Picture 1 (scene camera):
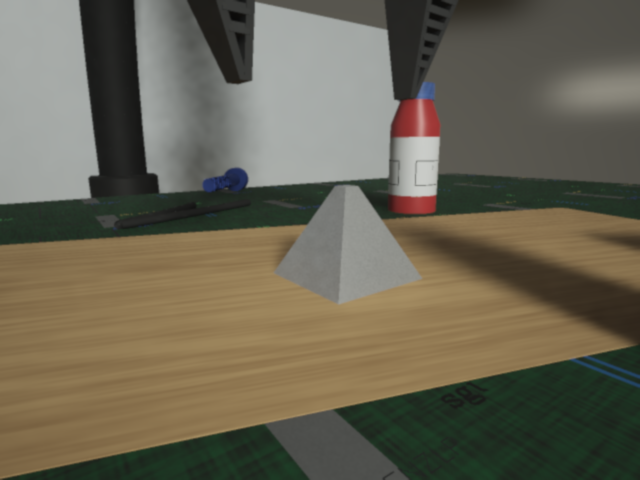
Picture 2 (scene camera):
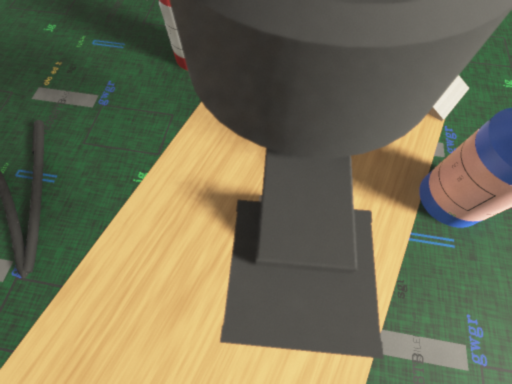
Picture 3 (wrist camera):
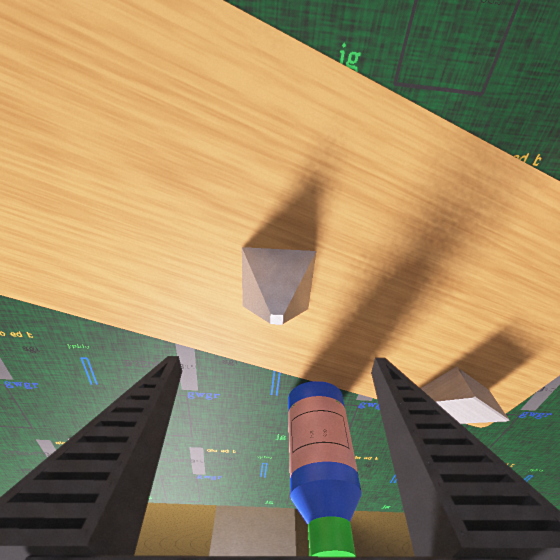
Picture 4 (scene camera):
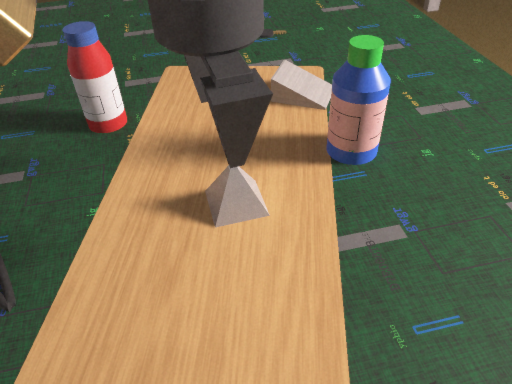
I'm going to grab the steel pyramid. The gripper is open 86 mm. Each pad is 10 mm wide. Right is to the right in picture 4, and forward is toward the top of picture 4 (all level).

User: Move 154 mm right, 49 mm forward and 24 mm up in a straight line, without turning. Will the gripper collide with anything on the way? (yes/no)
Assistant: yes
